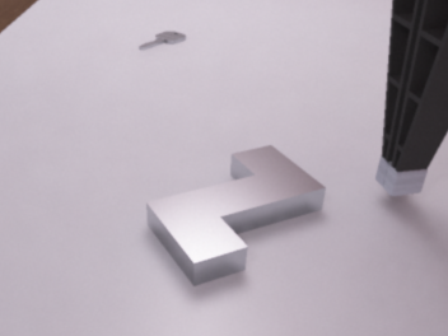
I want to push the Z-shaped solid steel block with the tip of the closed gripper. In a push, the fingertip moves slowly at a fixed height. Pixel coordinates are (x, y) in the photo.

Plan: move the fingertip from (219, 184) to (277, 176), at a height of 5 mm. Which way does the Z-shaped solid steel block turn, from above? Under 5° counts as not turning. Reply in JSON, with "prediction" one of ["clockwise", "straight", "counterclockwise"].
{"prediction": "clockwise"}
